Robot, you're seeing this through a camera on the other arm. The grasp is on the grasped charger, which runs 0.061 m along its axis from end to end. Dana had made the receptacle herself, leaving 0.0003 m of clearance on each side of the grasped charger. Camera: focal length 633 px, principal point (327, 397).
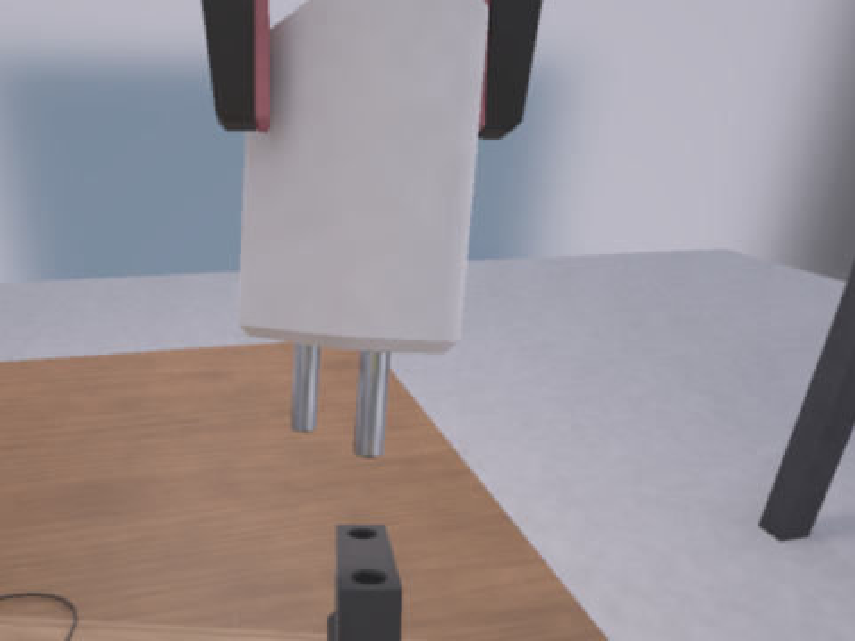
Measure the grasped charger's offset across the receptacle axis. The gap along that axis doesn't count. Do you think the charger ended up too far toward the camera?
Yes
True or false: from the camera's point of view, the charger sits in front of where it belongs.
True
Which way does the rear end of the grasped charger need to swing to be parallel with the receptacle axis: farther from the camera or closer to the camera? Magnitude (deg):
0°
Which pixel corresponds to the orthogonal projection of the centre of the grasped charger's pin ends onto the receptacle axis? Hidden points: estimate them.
(366, 437)
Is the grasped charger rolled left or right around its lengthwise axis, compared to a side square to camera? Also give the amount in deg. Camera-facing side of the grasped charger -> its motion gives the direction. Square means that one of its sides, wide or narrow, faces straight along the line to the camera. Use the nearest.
33° right
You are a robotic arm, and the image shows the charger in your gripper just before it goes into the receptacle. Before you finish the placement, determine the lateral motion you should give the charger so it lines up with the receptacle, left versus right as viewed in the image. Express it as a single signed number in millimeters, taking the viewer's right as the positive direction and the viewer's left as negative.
+5.4 mm
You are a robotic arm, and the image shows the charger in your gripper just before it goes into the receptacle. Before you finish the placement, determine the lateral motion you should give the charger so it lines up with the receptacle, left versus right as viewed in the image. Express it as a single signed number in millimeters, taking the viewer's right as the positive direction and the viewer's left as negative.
+5.4 mm
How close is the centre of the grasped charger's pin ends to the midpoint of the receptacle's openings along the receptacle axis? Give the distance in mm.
19.8 mm
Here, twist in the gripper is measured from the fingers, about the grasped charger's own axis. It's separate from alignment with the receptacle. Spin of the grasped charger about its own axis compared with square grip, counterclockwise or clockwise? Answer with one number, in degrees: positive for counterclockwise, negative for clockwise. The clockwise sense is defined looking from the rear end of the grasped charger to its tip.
27
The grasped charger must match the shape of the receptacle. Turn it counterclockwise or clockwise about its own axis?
Clockwise
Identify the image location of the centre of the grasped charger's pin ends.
(332, 442)
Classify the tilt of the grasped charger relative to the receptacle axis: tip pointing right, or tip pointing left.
Left
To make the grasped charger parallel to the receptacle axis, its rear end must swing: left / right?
Left
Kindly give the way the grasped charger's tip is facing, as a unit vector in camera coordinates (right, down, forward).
[-0.06, 0.99, 0.13]
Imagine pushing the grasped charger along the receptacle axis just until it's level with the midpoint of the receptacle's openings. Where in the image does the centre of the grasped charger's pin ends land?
(331, 563)
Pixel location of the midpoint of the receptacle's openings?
(365, 553)
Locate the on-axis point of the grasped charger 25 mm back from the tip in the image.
(342, 280)
